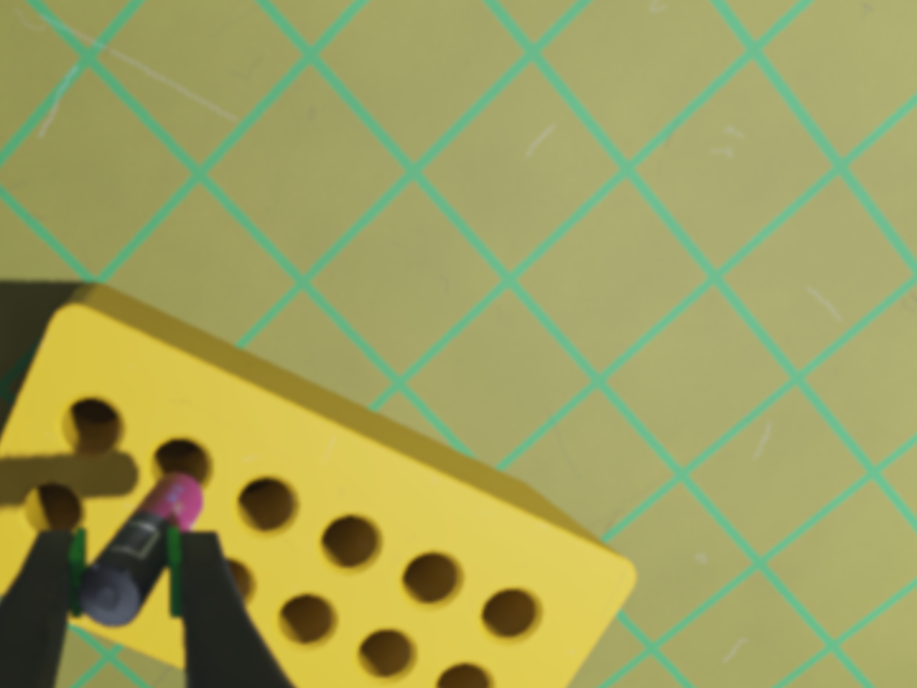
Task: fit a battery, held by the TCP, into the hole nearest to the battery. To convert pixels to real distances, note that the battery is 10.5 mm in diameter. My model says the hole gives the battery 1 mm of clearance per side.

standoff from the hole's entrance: 18 mm
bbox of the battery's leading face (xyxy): [152, 473, 203, 522]
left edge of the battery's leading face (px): [152, 498]
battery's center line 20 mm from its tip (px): [150, 537]

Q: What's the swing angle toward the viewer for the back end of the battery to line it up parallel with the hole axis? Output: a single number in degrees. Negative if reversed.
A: 1

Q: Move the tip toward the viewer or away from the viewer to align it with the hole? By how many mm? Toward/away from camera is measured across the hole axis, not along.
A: 1 mm toward

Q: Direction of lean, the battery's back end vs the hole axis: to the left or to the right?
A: left
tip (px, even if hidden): [177, 498]
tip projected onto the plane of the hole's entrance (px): [176, 471]
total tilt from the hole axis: 15 deg
